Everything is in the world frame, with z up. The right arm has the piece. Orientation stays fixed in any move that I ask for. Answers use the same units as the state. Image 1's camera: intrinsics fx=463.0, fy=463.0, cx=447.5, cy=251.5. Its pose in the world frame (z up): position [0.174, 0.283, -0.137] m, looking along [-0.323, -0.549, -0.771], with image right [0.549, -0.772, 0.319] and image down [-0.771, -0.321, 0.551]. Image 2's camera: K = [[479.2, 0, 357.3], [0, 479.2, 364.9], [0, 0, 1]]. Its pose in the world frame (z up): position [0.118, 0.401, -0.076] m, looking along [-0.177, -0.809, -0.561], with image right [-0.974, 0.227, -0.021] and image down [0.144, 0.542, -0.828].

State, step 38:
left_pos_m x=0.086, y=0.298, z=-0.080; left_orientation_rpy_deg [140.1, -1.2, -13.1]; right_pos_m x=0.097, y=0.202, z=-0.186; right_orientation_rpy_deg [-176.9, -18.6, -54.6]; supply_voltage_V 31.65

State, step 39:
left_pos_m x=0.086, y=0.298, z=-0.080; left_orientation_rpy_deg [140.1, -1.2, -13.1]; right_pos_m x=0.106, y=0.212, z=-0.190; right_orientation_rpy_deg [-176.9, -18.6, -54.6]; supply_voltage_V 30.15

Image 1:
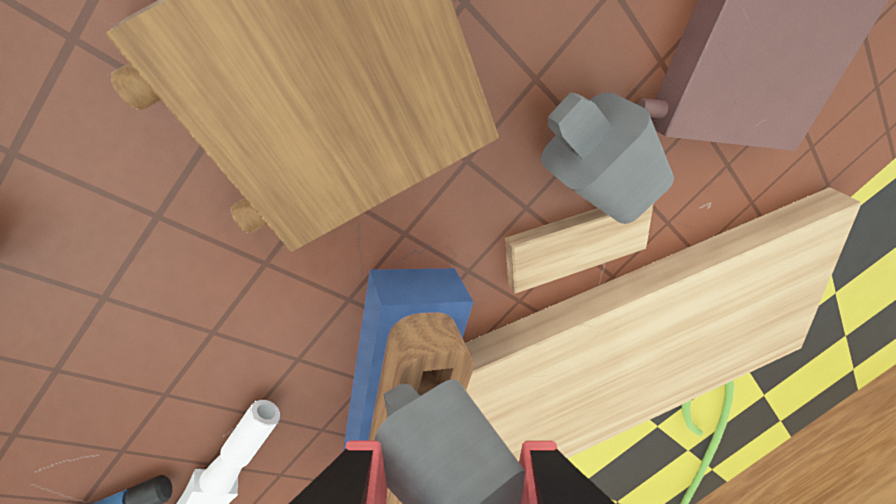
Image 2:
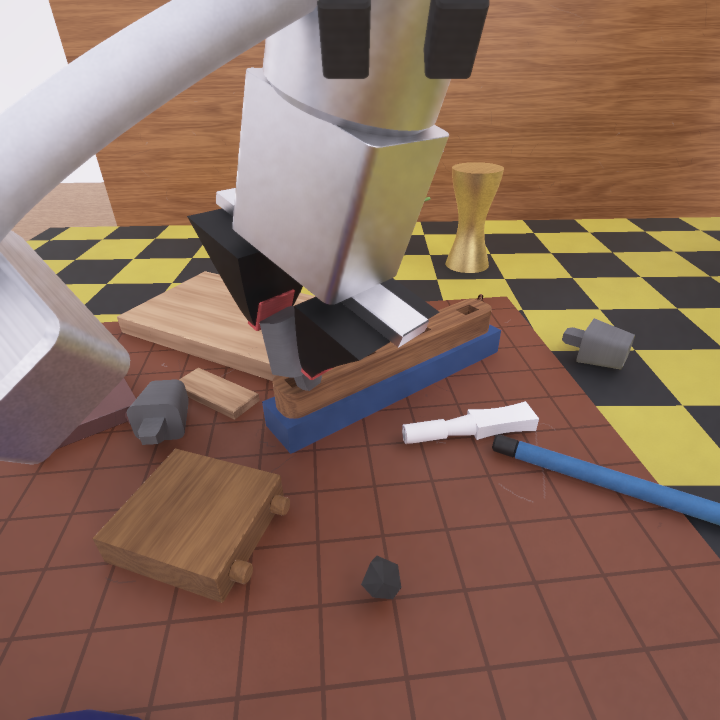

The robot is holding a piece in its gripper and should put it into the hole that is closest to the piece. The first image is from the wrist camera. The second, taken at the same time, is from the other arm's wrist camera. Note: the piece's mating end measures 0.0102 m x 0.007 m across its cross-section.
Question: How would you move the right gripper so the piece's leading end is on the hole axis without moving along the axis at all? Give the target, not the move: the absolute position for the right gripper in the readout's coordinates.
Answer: x=0.111, y=0.202, z=-0.190
